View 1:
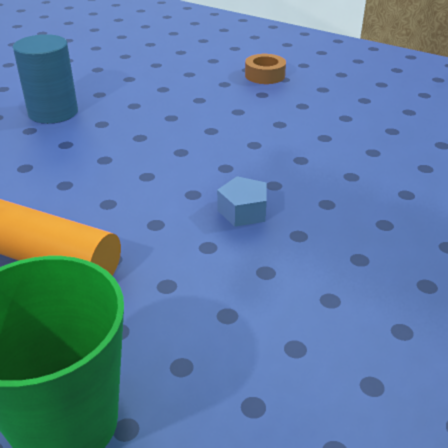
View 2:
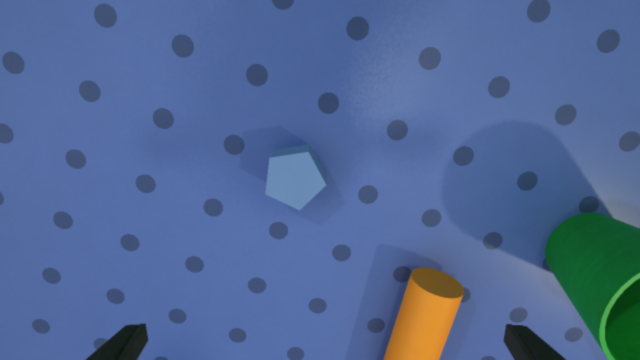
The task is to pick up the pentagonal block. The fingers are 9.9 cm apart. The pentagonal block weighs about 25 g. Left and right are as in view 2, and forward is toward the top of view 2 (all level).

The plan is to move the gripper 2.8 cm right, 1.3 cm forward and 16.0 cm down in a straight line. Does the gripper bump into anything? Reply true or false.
false
